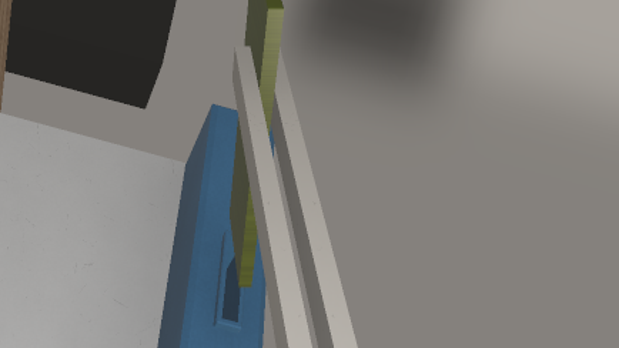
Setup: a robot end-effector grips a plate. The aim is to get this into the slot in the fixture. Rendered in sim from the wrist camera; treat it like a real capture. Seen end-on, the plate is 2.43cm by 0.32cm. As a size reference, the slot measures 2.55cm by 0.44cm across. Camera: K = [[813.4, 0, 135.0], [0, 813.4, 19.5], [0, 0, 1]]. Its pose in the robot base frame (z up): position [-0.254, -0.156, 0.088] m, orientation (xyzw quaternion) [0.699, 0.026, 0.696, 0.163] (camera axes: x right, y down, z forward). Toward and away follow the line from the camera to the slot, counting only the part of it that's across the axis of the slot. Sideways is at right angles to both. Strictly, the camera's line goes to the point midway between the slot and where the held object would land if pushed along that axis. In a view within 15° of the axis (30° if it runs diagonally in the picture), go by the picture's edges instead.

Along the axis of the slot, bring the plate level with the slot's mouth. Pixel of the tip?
(224, 275)
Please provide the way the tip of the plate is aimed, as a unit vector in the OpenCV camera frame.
[0.00, 0.84, 0.55]
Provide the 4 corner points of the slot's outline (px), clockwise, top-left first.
(230, 234), (244, 238), (237, 322), (221, 318)
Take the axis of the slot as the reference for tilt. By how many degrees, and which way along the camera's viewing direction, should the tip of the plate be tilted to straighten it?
4° away from the camera
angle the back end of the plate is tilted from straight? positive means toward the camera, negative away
-4°
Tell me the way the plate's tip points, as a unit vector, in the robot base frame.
[0.38, -0.90, 0.23]
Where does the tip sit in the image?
(239, 249)
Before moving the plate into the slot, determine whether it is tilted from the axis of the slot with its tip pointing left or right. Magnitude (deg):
16 deg right
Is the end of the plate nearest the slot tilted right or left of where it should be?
right
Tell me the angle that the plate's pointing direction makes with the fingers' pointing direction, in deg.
90
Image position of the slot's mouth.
(233, 276)
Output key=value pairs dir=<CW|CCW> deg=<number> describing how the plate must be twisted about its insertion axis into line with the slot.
dir=CW deg=9
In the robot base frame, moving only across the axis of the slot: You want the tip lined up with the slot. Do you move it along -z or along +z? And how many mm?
2.6 mm +z
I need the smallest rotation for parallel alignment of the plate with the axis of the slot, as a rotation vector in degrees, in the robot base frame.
[11, 7, 10]
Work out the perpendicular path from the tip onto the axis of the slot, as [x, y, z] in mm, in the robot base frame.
[0.2, 0.1, 2.6]
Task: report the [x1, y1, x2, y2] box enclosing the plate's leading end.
[229, 214, 251, 287]
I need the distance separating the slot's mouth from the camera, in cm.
23.5 cm
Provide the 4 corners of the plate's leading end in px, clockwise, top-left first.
(229, 214), (240, 214), (251, 287), (238, 287)
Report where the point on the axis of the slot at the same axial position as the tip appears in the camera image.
(249, 251)
